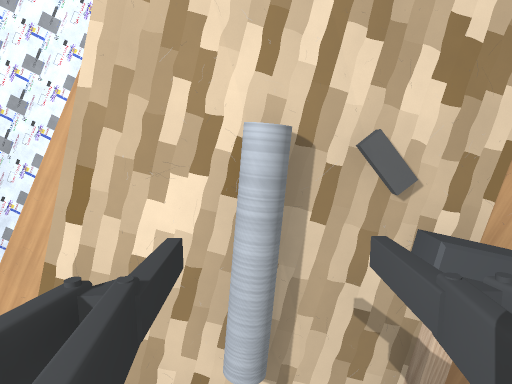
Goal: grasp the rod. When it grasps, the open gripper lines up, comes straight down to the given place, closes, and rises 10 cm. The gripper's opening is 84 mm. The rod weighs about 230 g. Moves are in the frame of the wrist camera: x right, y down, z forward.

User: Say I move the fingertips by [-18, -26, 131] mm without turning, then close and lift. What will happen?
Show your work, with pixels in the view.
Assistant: Open fingertips: [195, 193] and [295, 192]
Their height above the table: 12 mm
Way in: clear.
The fingers overlap it by 26 mm from their tips.
Width at the pads: 38 mm
Once gripped, the pads press on it head-on.
Weight: about 230 g
Center of mass: [255, 254], 52 mm horizontally from the middle of where it's gripped
The pads can hold that.
Answer: It's held firmly, and lifts cleanly.

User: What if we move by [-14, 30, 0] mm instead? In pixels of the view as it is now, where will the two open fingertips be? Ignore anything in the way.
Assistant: [151, 320] and [339, 318]

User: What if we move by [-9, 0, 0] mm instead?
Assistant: [162, 252] and [349, 250]

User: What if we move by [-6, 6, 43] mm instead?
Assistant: [188, 250] and [334, 249]

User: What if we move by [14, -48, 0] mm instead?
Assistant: [213, 146] and [400, 144]

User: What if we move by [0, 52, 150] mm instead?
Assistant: [219, 280] and [313, 279]

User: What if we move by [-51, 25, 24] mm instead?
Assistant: [95, 293] and [257, 292]

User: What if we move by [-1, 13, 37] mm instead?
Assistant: [196, 265] and [346, 263]
